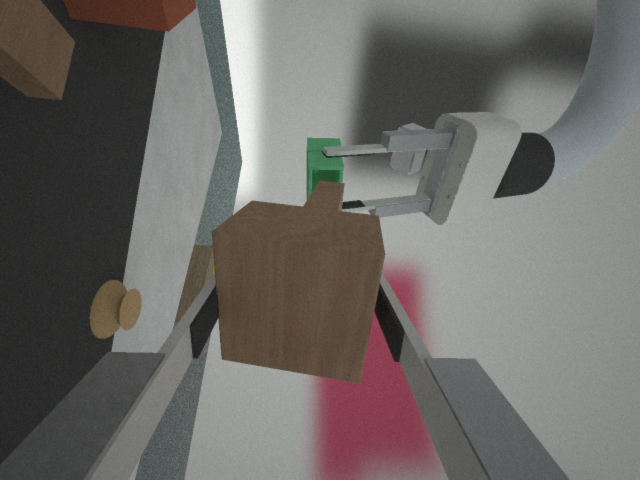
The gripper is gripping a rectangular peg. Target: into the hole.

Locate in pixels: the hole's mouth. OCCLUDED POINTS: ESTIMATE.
[324, 194]
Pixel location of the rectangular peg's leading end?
[329, 208]
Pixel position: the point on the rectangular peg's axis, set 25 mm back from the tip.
[325, 218]
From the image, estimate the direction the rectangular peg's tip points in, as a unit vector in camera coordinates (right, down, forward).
[0.13, -0.39, 0.91]
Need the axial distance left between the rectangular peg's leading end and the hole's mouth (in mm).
26
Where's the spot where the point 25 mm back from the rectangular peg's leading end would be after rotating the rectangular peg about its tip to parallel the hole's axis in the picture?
[331, 226]
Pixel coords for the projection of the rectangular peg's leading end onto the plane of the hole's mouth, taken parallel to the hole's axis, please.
[328, 192]
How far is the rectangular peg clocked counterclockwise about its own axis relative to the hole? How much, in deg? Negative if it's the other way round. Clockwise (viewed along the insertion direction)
-2
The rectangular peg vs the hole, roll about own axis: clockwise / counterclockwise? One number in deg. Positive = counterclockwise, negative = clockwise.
-2
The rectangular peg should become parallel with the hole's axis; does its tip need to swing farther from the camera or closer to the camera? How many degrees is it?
14° closer
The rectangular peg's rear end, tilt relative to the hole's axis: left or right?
left
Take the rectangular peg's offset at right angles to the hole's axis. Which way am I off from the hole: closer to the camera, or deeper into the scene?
Closer to the camera.
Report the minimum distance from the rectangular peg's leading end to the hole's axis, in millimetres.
4
